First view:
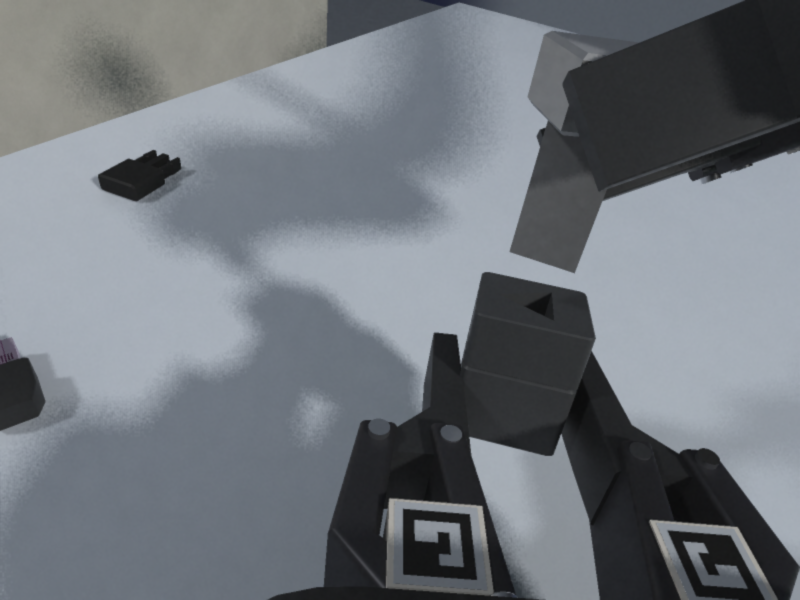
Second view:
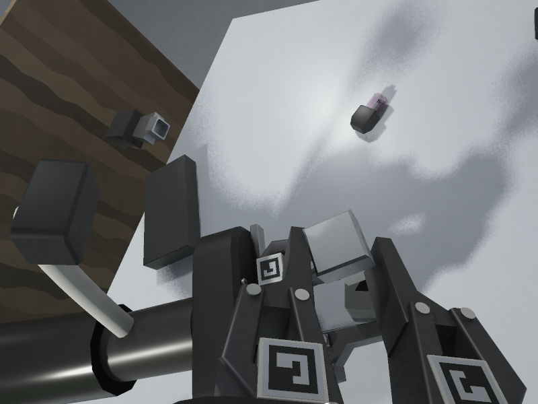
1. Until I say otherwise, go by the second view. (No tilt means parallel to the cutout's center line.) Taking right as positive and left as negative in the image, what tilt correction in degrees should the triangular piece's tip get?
-7.4°
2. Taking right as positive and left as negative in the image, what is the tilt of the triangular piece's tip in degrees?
7.4°
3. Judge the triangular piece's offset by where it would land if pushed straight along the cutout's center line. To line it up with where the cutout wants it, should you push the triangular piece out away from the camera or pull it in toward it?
Pull in
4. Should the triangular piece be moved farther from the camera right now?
No
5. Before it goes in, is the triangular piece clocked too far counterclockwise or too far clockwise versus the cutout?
counterclockwise
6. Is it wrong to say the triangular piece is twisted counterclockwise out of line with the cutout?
No
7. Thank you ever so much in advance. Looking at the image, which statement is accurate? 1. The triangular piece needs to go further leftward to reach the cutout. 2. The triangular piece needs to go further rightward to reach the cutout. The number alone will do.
2
